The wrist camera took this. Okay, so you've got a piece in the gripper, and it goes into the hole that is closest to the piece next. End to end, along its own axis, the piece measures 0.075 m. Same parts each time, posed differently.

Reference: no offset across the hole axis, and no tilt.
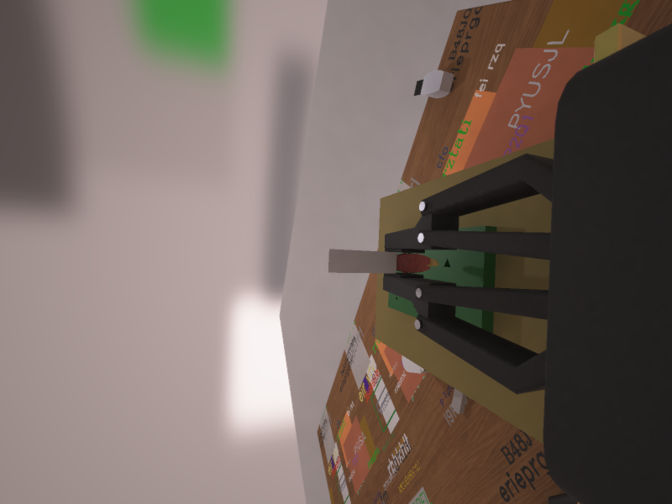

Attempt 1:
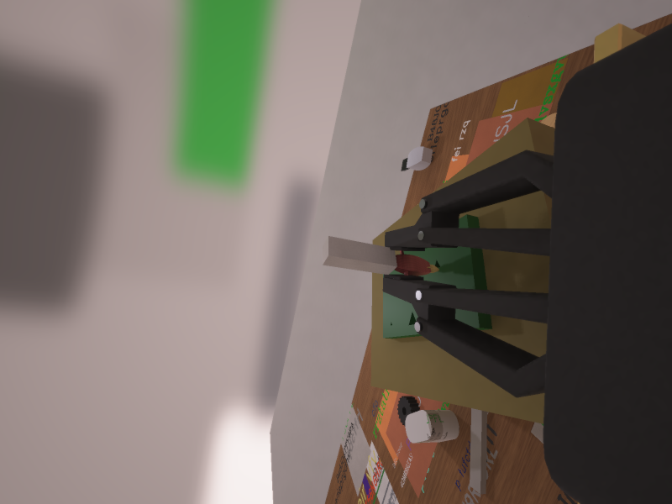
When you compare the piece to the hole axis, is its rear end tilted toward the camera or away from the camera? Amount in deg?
0 degrees
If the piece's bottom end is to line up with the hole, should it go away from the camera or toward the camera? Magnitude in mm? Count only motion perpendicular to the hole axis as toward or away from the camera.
2.3 mm away
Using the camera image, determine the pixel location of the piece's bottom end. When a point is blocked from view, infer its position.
(438, 269)
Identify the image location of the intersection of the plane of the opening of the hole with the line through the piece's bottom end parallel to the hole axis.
(438, 269)
